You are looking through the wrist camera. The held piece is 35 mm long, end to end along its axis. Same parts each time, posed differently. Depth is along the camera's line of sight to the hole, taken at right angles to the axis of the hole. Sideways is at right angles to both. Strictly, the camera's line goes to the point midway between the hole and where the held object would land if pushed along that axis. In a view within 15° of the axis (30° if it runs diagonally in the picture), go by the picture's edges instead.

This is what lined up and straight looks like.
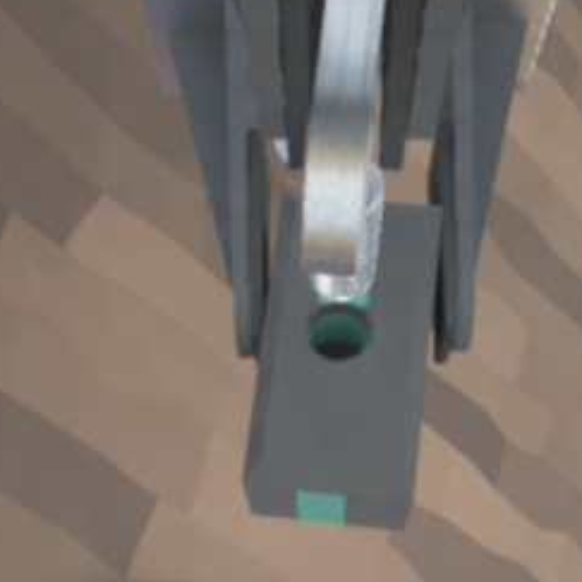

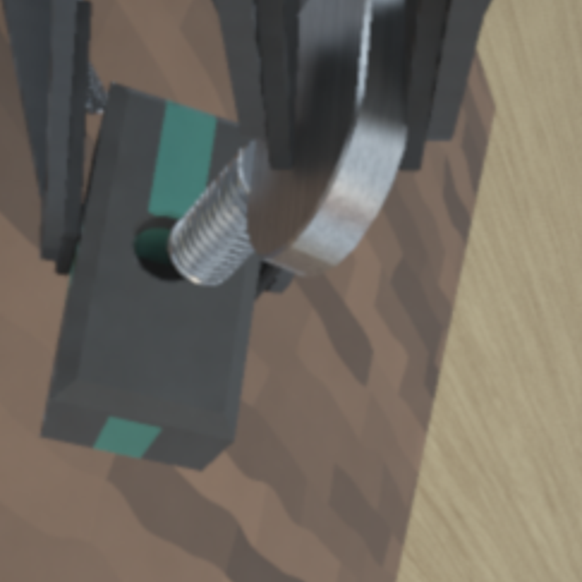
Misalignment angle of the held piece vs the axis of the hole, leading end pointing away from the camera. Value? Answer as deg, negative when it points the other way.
-7

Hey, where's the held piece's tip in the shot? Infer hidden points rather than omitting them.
(199, 253)

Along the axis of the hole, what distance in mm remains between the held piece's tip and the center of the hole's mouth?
8.2 mm

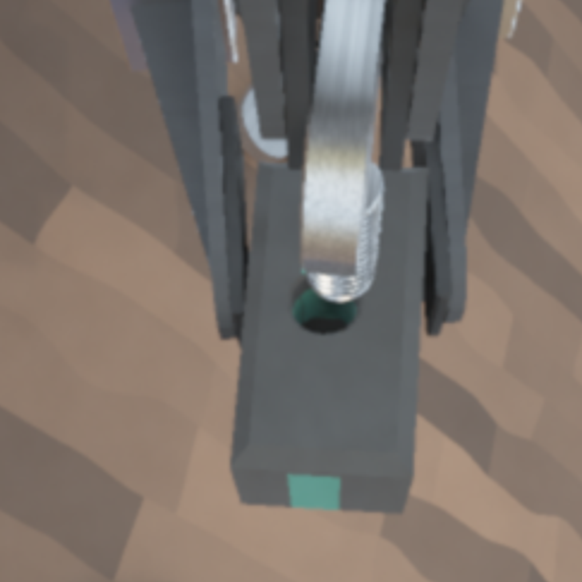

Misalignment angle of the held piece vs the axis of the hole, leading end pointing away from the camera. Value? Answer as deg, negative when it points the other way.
0

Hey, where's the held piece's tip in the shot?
(340, 271)

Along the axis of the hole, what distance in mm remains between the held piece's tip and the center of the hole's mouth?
7.2 mm

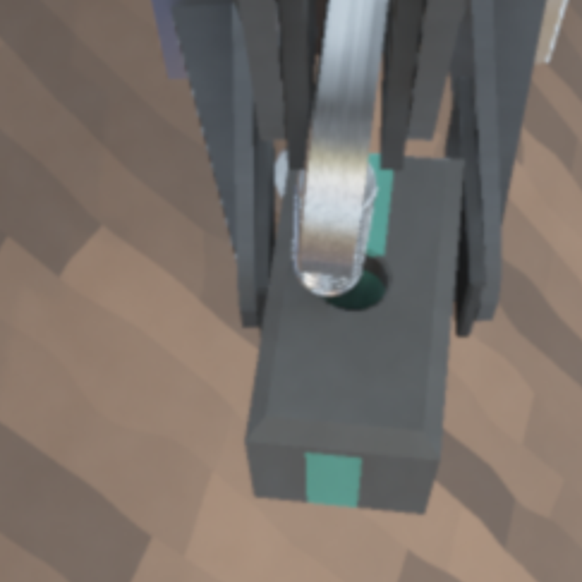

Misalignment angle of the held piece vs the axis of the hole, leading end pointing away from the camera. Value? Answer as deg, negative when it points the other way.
8

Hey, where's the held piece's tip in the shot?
(327, 265)

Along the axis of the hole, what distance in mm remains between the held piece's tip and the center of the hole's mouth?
2.5 mm

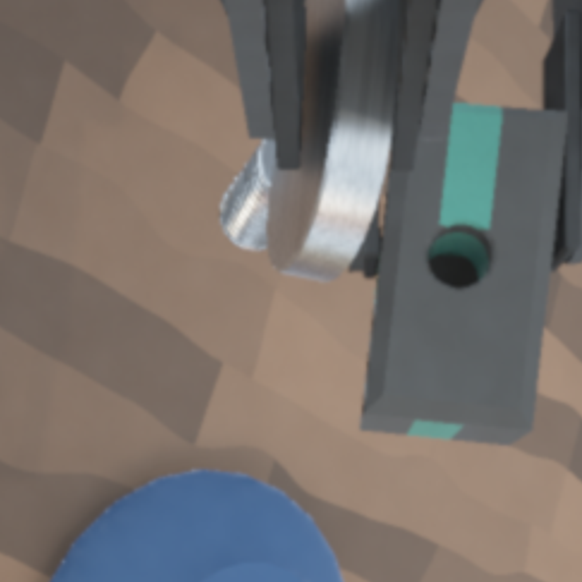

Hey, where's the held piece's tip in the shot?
(251, 217)

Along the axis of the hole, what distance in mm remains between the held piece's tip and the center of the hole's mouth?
14.4 mm

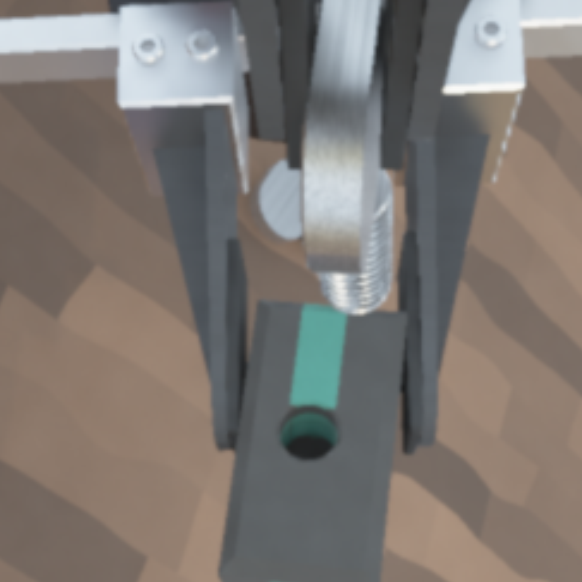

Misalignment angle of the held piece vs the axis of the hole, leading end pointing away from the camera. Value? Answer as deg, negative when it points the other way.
-3

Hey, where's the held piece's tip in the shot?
(355, 285)

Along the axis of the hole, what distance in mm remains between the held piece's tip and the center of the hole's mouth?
25.4 mm

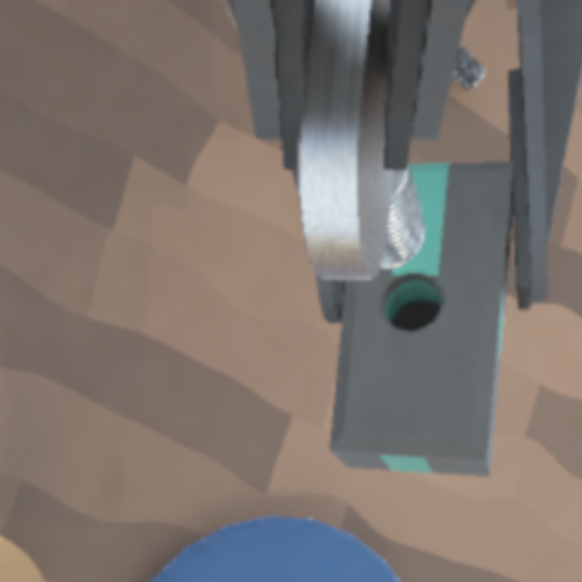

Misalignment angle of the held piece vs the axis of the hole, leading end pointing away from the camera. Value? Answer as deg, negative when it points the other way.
0

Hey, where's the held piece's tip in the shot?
(390, 236)

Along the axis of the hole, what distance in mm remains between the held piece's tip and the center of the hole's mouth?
23.1 mm

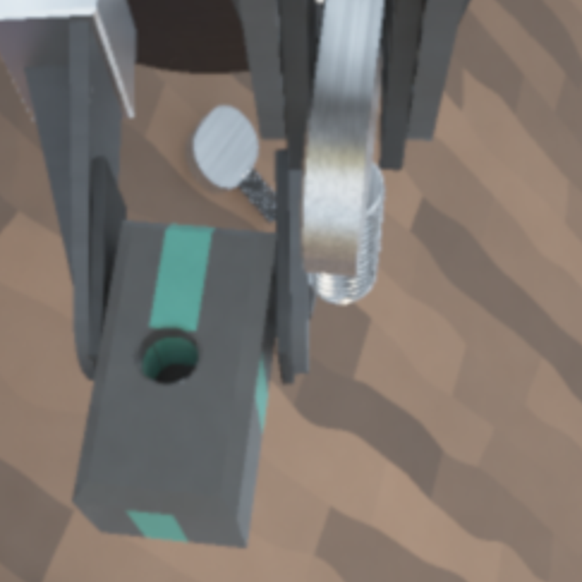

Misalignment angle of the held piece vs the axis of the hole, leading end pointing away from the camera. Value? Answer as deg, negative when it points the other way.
-1

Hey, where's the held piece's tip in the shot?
(341, 274)

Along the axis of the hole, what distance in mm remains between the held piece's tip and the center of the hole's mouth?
17.1 mm
